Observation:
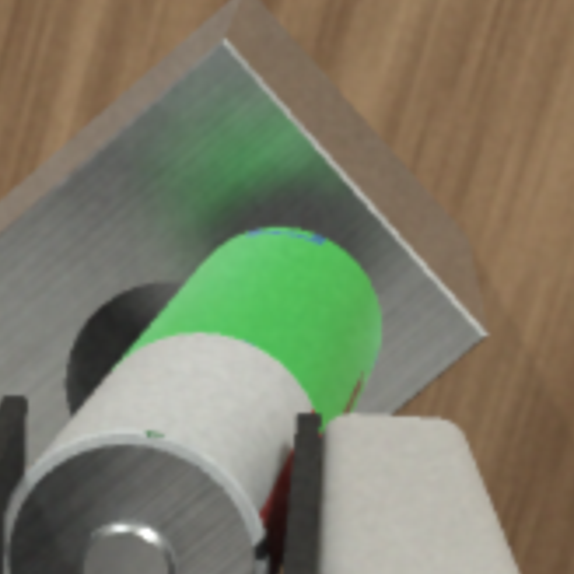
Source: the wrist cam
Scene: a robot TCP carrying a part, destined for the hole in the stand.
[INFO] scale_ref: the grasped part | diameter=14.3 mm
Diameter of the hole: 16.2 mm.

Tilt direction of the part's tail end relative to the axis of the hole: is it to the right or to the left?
left
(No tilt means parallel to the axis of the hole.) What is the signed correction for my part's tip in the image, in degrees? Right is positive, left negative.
-7°
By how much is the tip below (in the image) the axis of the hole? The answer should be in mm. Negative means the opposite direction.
-7.4
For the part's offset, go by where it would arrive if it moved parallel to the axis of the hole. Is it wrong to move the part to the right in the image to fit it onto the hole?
Yes
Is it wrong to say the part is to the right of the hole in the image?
No
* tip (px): (282, 324)
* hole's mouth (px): (172, 384)
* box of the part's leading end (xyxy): [184, 226, 382, 420]
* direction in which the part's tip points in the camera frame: [0.08, -0.22, 0.97]
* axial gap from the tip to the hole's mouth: 11.4 mm
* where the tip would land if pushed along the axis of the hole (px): (287, 289)
